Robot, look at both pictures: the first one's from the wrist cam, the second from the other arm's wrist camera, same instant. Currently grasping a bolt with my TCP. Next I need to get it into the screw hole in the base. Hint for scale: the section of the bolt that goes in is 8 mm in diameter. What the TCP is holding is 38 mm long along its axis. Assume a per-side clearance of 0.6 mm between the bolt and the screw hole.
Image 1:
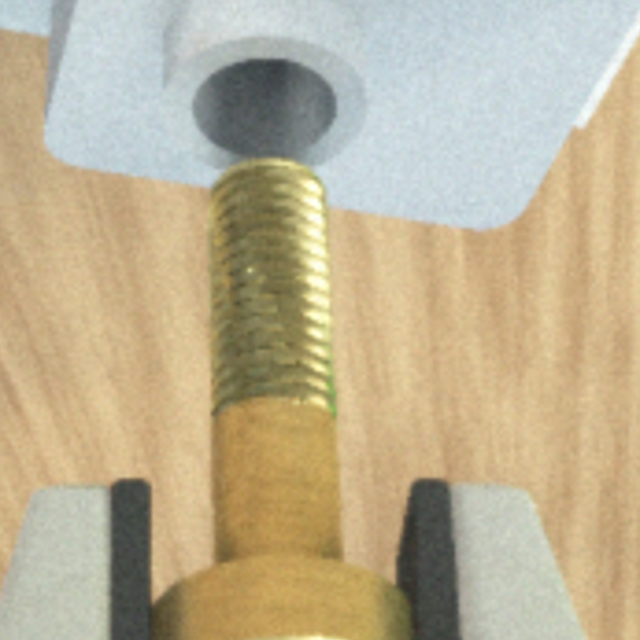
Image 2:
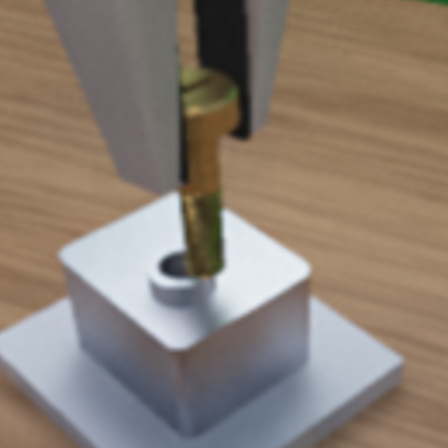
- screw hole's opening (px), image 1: (264, 109)
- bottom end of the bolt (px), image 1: (267, 194)
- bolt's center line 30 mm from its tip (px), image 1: (279, 592)
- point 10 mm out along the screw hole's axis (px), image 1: (265, 233)
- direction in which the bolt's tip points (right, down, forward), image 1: [0.00, -0.87, 0.49]
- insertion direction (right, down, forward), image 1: [0.01, -0.88, 0.48]
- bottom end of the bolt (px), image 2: (206, 267)
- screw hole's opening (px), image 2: (180, 265)
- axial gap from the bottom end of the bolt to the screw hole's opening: 0.0018 m
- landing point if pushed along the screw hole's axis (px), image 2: (206, 274)
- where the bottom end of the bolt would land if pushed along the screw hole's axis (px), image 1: (267, 172)
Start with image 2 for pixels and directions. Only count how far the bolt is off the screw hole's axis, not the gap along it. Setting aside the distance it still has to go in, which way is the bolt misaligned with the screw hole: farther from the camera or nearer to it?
Nearer
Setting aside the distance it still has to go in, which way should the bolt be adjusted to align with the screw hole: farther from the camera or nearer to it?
Farther
